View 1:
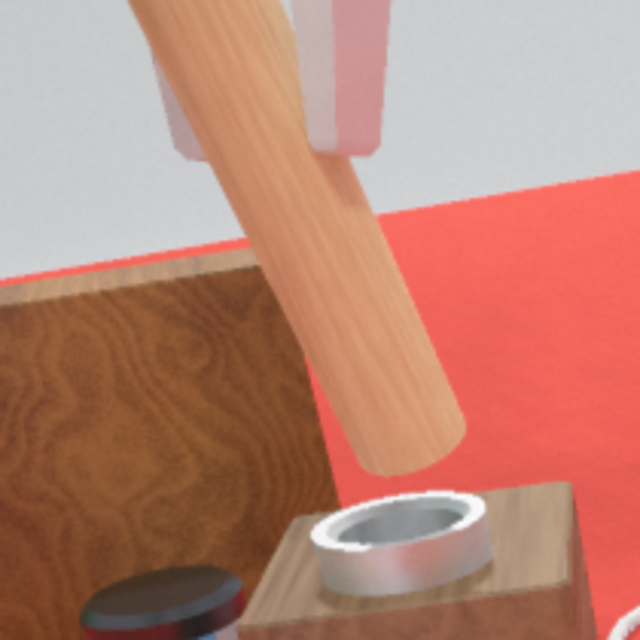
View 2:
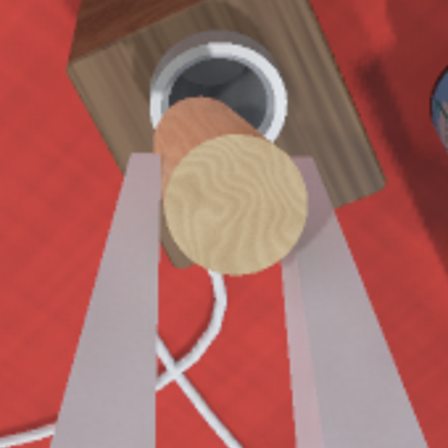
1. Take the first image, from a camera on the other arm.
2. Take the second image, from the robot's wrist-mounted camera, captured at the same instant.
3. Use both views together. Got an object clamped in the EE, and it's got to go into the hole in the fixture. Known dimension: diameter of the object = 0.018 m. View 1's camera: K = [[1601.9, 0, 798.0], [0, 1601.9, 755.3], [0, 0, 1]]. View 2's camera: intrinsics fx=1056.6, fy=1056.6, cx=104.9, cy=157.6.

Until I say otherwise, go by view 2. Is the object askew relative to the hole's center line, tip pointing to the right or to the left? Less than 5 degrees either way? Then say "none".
none
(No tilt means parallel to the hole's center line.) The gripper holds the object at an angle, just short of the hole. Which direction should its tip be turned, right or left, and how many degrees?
Right, 3 degrees
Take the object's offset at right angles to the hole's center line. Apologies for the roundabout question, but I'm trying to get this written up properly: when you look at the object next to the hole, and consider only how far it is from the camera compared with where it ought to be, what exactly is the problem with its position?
It's too far from the camera
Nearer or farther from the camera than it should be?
farther
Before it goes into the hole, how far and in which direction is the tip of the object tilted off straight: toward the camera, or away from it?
19° away from the camera
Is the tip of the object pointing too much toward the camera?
No
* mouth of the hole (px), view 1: [399, 519]
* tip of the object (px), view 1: [412, 441]
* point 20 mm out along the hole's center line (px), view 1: [372, 398]
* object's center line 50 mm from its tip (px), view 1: [272, 144]
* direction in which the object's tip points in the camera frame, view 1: [0.22, 0.69, 0.69]
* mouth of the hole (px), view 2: [218, 107]
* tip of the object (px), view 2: [199, 142]
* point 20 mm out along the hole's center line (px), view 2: [223, 149]
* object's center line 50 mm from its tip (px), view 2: [219, 177]
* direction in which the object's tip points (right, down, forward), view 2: [0.03, -0.12, 0.99]
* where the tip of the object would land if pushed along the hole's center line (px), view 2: [197, 116]
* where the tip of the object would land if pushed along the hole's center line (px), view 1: [428, 515]
